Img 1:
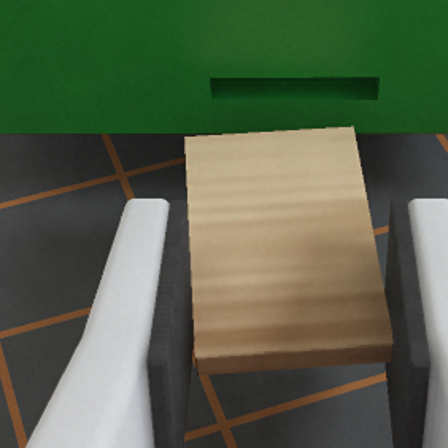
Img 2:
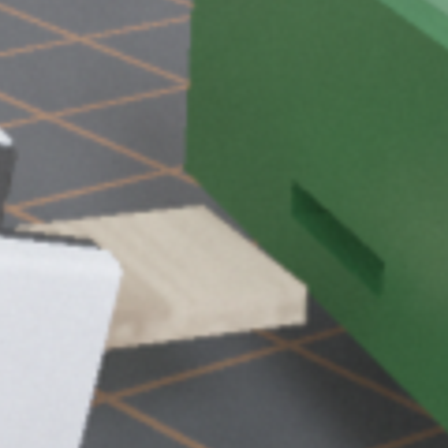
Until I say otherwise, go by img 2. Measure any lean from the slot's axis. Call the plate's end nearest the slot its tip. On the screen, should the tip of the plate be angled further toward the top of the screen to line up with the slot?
No
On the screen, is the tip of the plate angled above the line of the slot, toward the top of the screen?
Yes
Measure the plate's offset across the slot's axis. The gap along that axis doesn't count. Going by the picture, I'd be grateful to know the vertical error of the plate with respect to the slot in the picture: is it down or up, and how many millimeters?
Down, 1.8 mm
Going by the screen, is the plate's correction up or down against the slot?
The correction is up on the screen.
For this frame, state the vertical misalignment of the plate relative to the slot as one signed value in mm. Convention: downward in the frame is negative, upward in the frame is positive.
-1.8 mm
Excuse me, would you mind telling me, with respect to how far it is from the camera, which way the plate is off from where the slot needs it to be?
Too far from the camera
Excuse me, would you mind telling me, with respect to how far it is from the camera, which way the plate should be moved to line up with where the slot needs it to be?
Nearer the camera
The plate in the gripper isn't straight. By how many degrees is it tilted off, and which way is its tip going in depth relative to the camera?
5°, tip away from the camera
